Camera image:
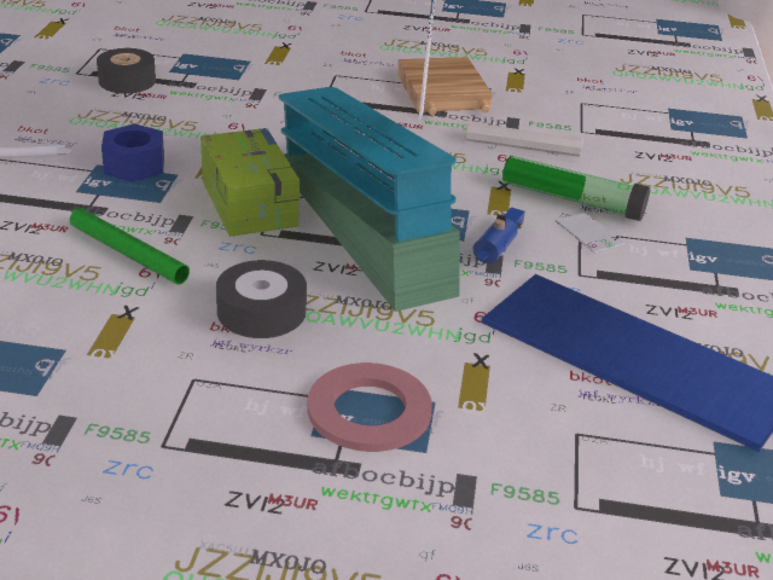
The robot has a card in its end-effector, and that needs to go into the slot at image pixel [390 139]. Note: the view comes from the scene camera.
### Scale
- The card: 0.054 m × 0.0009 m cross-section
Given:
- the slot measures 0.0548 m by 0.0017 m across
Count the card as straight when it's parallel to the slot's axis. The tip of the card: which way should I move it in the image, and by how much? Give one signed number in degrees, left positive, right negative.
-7°
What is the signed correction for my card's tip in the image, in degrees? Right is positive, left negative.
7°
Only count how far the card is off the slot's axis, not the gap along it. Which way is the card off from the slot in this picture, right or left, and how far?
Right, 14.6 mm
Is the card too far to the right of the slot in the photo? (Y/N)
Y
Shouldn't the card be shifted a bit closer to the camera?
Yes
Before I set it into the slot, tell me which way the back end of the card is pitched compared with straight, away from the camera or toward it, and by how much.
Away from the camera by 13°
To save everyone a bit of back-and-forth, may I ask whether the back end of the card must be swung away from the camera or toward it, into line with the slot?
Toward
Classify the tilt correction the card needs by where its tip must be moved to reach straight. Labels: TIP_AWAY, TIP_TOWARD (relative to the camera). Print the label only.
TIP_AWAY
